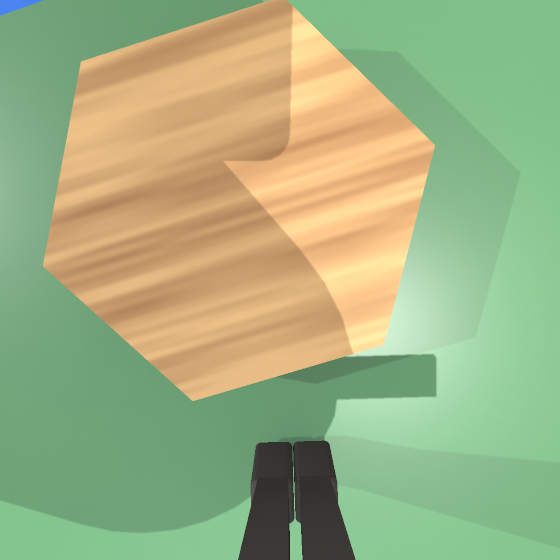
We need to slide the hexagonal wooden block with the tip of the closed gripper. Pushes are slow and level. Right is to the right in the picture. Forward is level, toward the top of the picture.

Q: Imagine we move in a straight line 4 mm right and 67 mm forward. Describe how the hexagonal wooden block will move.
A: It slides, and turns counterclockwise by about 20° (seen from above).

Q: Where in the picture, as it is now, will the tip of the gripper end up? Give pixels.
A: (310, 186)

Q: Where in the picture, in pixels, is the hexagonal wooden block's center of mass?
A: (241, 209)
